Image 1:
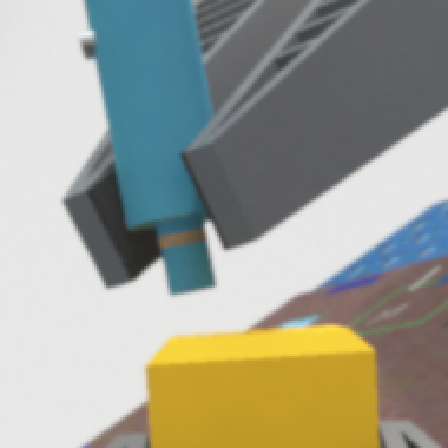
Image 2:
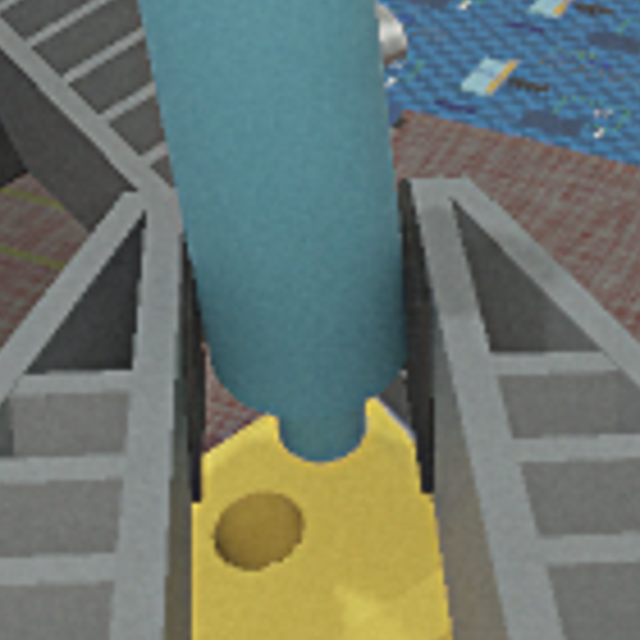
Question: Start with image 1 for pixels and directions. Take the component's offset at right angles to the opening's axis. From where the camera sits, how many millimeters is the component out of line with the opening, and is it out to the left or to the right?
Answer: 6 mm, to the left
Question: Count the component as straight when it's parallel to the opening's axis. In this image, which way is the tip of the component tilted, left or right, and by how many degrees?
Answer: Right, 7 degrees
